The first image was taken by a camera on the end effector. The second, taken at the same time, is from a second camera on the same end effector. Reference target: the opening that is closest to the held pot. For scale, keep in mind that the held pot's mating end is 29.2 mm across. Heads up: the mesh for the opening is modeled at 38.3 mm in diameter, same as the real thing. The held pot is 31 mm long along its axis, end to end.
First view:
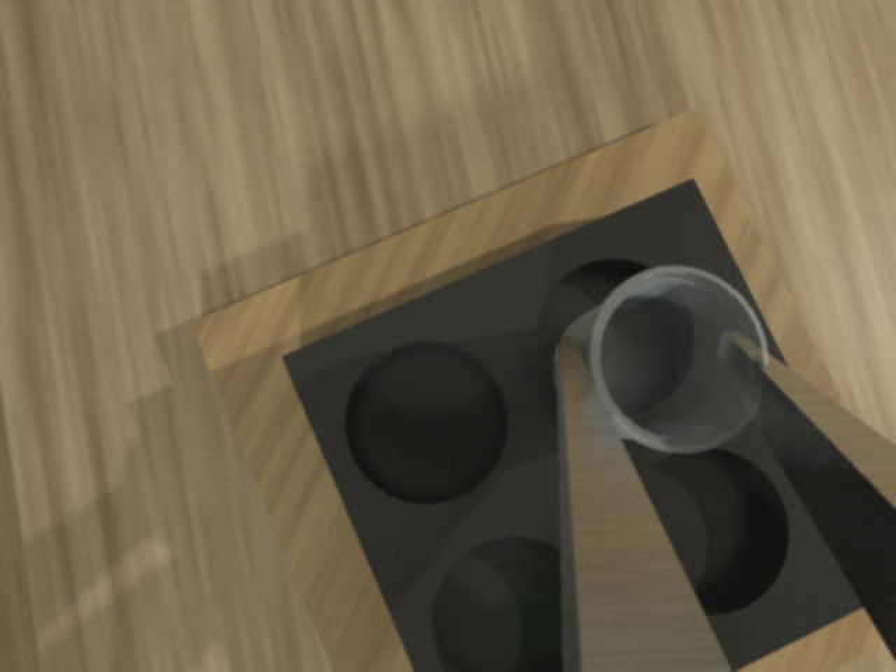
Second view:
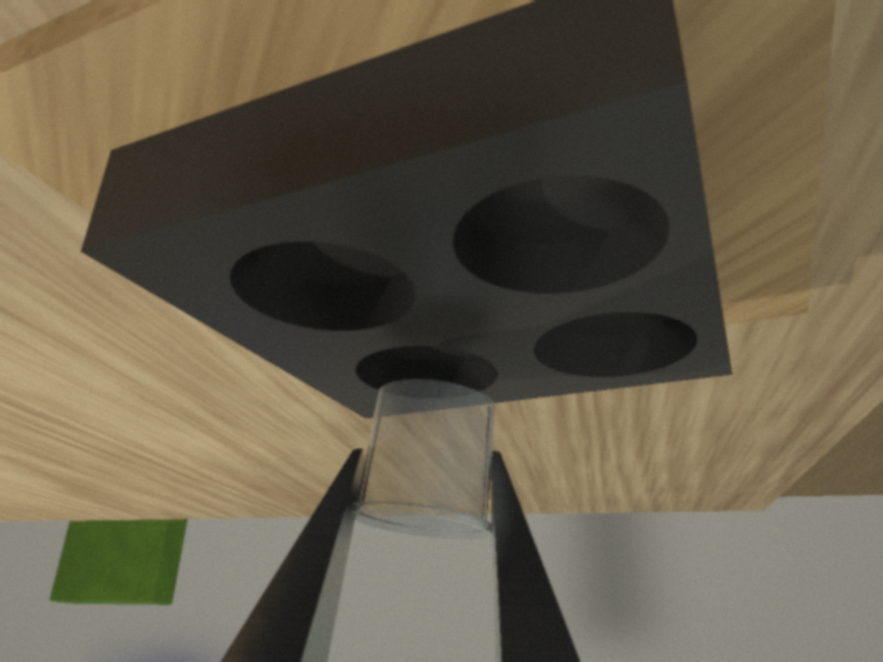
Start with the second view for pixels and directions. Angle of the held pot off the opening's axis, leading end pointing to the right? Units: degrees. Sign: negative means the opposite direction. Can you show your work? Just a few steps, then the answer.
Leading end at (436, 401)
30 mm back along its center line: (419, 523)
If it were straight, that would be at (433, 524)
The difference has a component of 13.1 px to the left
At about 4.34 px/mm, that's 13.1 / 4.34 = 3.0 mm
Its rear end leans asin(3.0 / 30) = 6° that way, so its leading end points to the right
Final answer: 6

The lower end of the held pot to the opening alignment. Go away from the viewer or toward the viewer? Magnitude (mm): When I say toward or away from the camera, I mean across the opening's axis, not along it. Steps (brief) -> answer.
The second view: leading end at (436, 401), opening at (426, 374)
The first view: leading end at (616, 371), opening at (616, 336)
Let g be the gap along the axis, d the offset away from the second view's camera, and s the offset to the right in the second view
s ≈ 2.9 mm
In the second view it looks 6.5 mm out along the axis: 0.93 g + 0.37 d = 6.5
In the first view it looks 7.1 mm across the axis (down is positive): -0.9 d - 0.43 s = 7.1
Solving: g = 10.7 mm, d = -9.3 mm
Final answer: 9.3 mm away
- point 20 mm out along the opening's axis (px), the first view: (642, 324)
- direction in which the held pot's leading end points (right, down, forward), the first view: [-0.13, 0.13, 0.98]
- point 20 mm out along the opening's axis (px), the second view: (423, 447)
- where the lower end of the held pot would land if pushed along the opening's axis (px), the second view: (438, 361)
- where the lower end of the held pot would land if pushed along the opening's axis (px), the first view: (604, 374)

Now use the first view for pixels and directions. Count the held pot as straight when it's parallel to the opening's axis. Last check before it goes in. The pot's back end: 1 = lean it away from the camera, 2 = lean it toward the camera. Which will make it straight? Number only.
2

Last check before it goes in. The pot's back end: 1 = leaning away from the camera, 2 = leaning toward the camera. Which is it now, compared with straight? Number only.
1

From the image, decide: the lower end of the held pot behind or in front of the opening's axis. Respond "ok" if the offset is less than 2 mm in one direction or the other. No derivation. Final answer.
in front

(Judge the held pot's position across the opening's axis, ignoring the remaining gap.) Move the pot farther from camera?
Yes
